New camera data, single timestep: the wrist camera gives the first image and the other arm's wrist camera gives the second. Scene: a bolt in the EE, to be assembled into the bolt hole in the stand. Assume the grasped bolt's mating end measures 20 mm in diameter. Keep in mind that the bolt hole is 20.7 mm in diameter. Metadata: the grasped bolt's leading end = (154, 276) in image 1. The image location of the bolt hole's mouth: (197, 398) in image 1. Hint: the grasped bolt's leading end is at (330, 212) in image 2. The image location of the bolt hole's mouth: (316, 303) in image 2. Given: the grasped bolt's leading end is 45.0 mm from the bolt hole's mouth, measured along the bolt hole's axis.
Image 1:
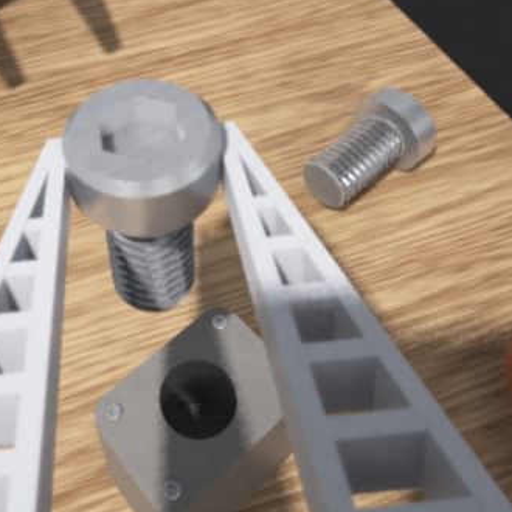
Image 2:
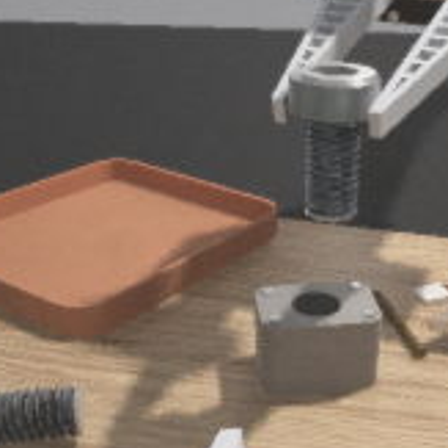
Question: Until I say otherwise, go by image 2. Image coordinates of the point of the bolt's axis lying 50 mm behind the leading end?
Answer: (335, 71)
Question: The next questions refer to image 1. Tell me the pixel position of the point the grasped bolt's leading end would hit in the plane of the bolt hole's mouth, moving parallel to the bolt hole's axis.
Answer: (165, 369)
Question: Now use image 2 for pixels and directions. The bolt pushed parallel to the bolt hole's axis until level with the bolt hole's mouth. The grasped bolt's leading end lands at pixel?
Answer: (326, 317)
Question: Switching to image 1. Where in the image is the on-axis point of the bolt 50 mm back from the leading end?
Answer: (140, 128)
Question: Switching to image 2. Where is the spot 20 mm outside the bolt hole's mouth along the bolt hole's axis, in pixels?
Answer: (318, 260)
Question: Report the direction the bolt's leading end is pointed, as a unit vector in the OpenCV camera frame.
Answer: [-0.05, 0.87, 0.49]
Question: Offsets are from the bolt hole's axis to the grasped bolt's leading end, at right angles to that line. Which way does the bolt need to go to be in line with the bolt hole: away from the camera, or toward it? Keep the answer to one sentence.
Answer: It needs to go away from the camera.
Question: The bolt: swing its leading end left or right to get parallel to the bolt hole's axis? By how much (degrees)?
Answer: Left, 1°
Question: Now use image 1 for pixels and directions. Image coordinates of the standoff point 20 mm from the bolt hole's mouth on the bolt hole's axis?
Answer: (195, 360)
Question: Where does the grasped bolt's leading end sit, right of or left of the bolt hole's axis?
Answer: Left
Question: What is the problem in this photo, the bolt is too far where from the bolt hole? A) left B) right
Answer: A
